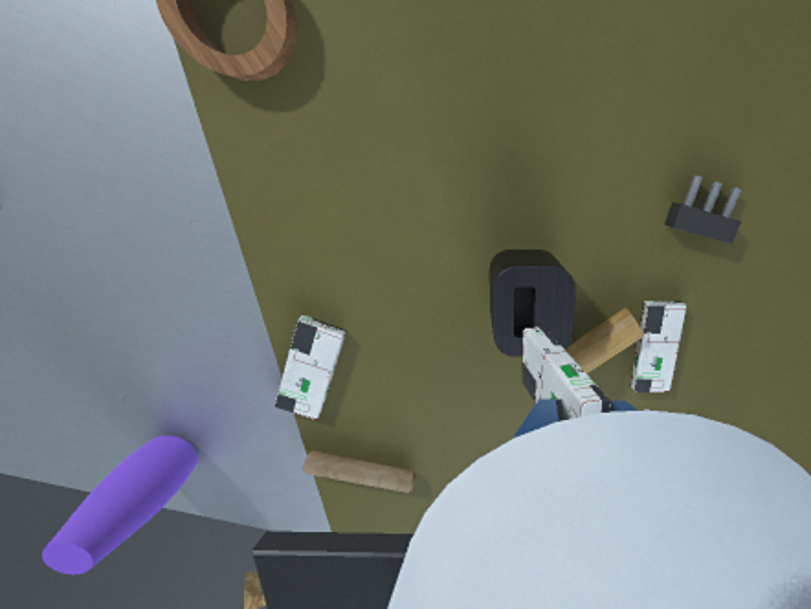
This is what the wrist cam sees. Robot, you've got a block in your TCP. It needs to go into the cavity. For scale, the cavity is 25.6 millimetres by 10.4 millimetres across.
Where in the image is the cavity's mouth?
(524, 312)

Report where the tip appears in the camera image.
(533, 355)

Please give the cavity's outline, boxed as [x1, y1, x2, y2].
[513, 286, 535, 337]

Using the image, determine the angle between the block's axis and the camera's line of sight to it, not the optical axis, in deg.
31.6°

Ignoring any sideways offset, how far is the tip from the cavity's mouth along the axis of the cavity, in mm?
Unclear from this far: about 33 to 57 mm. A closer look would help.

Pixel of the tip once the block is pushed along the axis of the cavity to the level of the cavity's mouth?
(521, 320)

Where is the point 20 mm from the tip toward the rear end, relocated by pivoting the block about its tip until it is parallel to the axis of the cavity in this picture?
(539, 376)

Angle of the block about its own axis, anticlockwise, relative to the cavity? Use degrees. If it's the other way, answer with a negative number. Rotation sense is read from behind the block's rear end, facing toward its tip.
-0.3

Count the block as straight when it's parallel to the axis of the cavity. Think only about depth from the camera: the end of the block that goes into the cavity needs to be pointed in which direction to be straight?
Away from the camera

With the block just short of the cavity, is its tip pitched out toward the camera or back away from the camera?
Out toward the camera

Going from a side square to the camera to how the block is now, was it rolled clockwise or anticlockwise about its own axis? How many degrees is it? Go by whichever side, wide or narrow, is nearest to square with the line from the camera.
Clockwise, 35.1°

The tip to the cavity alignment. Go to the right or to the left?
Right

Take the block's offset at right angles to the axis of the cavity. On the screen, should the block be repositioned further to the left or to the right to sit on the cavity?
It should be repositioned further to the right.

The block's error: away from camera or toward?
Away from the camera.

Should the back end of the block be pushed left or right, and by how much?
Left, 9.5°

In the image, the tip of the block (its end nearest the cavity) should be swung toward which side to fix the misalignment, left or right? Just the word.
right

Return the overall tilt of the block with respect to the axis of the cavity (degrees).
11.9°
